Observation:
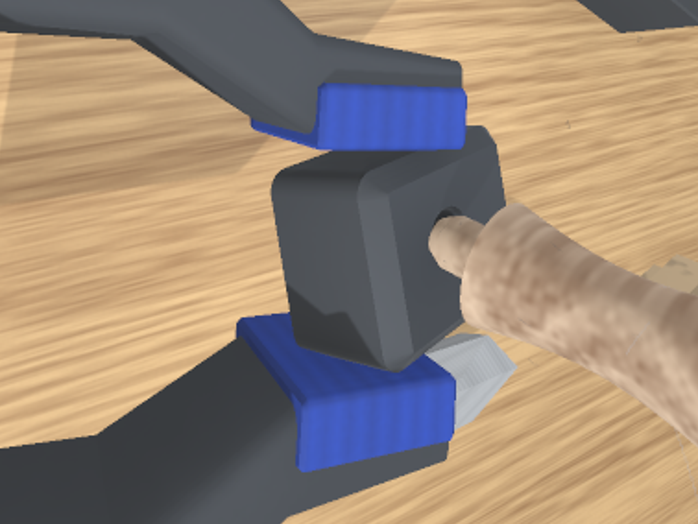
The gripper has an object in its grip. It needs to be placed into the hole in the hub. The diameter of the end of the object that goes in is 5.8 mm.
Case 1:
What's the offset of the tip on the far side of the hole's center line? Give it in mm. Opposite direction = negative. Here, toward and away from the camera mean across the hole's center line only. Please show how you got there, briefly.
Tip at (440, 235), hole at (450, 237)
Gap along the axis ≈ 0.8 mm
Pushed straight in, it lands at (435, 234)
Its miss has a component of 15.2 px nearer to the camera
Scale that way ≈ 5.58 px/mm
Offset = 15.2 / 5.58 = 2.7 mm
Answer: -2.7
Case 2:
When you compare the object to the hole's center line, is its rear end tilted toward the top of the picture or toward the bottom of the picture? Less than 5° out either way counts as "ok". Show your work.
Tip at (440, 235)
20 mm back along its center line: (609, 319)
If it were straight, that would be at (612, 252)
The difference has a component of 68.6 px toward the bottom of the picture
At about 11.69 px/mm, that's 68.6 / 11.69 = 5.9 mm
Its rear end leans asin(5.9 / 20) = 17° that way, so its tip points toward the top of the picture
Answer: down
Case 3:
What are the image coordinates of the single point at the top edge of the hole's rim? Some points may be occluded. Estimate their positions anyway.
(452, 208)
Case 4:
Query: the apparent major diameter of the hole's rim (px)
59 px
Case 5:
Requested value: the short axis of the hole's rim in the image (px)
34 px
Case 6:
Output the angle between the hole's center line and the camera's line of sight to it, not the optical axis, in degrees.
53°
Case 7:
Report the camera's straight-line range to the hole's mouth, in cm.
8.6 cm
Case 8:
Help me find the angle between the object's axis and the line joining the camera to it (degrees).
58°
